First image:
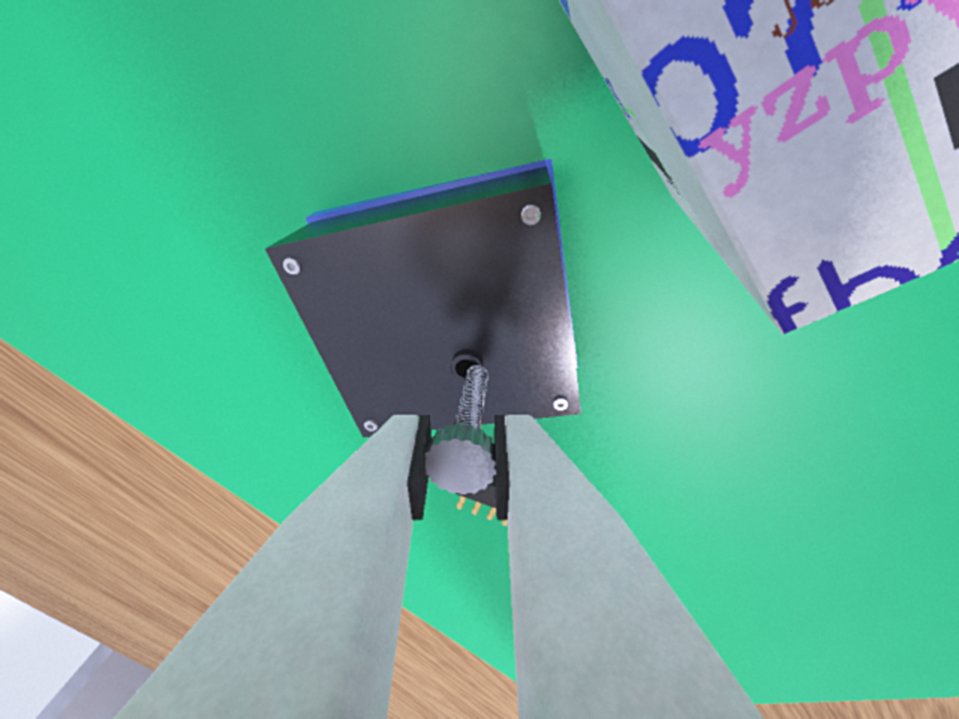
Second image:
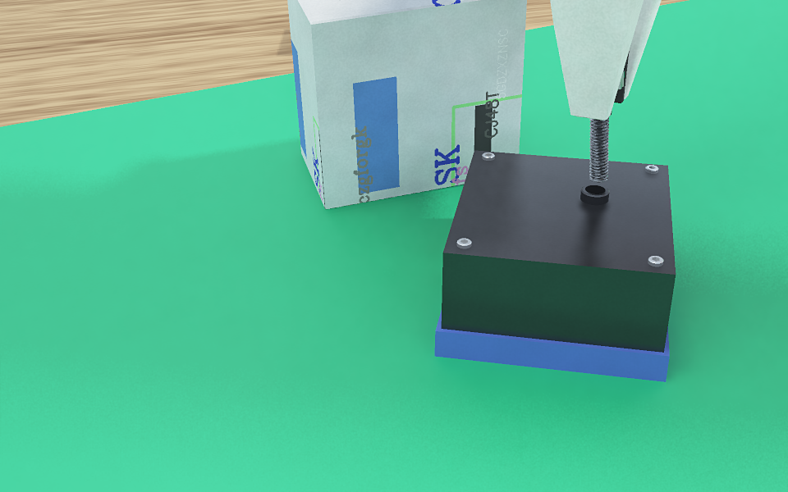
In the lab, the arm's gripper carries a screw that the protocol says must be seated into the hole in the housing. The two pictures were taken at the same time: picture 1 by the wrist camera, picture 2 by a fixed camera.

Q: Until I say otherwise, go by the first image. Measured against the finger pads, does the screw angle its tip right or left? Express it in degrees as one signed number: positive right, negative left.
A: +5
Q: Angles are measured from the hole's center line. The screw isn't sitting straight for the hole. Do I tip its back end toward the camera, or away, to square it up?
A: Away
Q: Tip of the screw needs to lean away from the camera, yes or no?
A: No
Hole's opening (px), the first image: (466, 369)
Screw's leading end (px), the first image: (477, 374)
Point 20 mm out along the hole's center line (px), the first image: (455, 416)
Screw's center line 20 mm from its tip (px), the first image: (469, 418)
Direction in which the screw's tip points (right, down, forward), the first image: [0.09, -0.47, 0.88]
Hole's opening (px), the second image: (595, 189)
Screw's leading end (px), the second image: (598, 178)
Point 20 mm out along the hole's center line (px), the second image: (601, 131)
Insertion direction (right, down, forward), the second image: [0.00, 0.87, 0.50]
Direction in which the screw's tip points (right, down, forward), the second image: [0.08, 0.88, 0.46]
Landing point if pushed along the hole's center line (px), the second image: (598, 185)
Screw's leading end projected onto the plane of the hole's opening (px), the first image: (478, 369)
